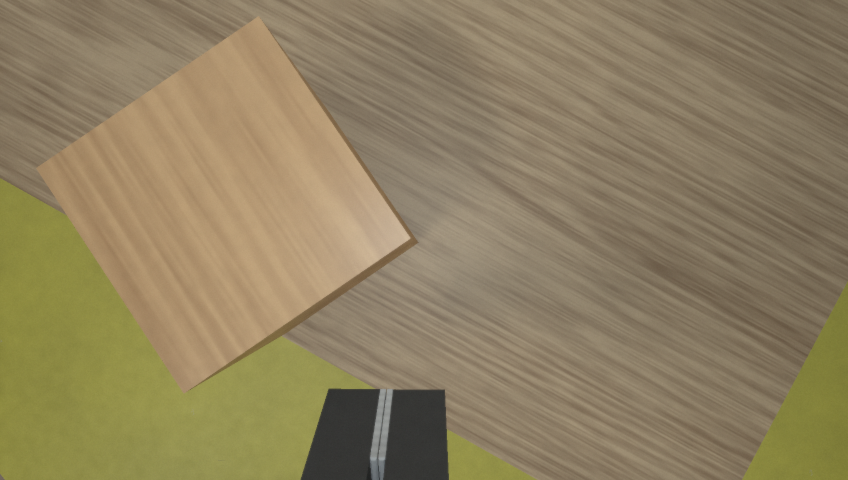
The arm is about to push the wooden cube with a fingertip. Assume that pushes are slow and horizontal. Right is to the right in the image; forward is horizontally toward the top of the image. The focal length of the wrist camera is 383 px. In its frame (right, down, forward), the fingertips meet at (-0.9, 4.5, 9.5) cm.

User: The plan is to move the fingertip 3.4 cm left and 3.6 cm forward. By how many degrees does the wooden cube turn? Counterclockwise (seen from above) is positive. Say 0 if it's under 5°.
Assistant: -25

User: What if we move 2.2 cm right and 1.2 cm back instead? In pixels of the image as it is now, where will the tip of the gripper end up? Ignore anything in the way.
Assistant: (478, 467)

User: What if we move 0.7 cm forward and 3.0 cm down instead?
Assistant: (398, 357)
